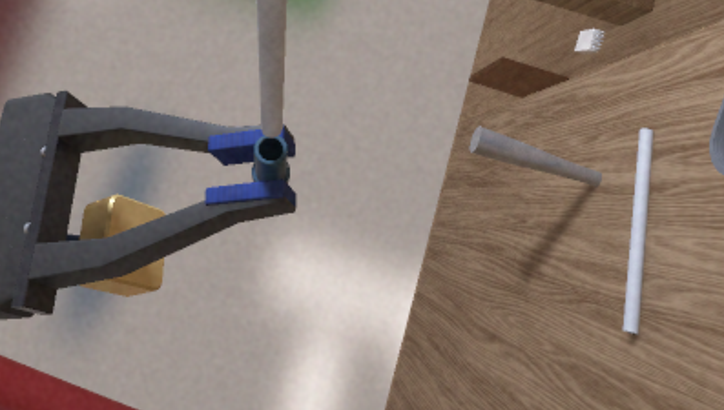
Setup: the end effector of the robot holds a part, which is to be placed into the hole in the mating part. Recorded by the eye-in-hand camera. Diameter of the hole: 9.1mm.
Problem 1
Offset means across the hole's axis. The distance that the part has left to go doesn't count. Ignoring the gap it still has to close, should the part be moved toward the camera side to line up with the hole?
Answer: Yes

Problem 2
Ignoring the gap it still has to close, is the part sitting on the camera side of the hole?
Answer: No

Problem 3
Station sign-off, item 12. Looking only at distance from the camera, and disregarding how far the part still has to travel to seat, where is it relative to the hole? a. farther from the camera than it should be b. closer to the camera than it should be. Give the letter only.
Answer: a
